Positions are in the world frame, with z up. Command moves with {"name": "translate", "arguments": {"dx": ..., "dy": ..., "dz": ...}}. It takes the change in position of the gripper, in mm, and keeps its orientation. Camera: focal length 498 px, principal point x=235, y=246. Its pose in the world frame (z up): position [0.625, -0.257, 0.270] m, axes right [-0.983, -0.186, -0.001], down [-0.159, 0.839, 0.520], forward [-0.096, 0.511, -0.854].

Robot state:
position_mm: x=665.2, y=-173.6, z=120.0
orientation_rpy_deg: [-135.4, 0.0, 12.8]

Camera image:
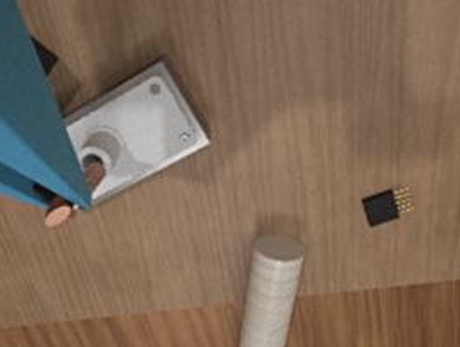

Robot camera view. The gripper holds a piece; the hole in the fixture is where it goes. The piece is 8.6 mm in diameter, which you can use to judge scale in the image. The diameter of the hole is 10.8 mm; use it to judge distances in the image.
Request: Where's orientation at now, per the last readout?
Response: [-135.4, 0.0, 12.8]
